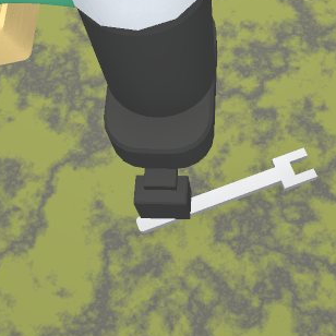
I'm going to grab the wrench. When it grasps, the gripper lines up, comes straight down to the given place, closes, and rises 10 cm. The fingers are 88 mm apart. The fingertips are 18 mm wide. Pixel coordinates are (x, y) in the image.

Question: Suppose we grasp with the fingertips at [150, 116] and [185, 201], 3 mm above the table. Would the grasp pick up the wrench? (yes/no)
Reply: no
